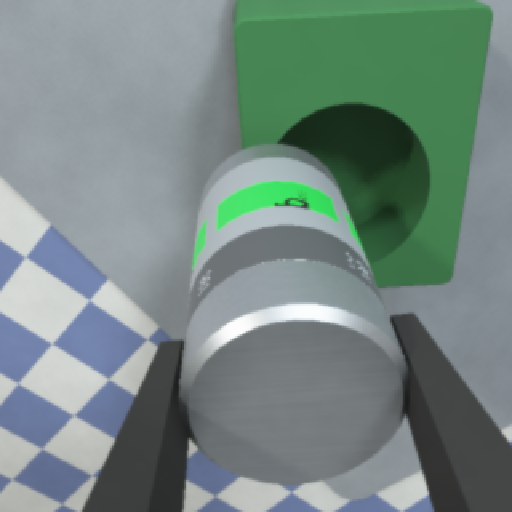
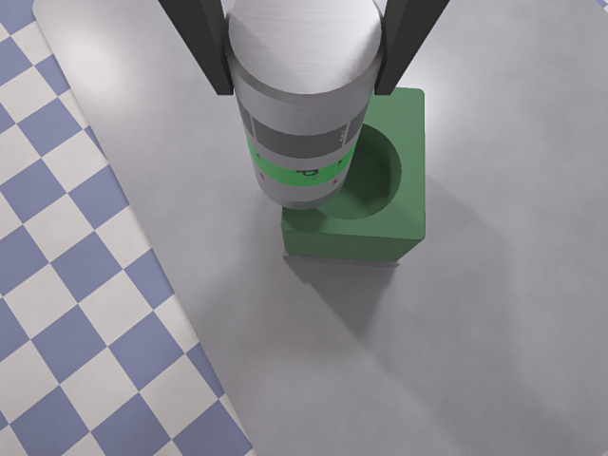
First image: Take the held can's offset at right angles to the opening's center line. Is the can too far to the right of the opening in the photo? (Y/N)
N
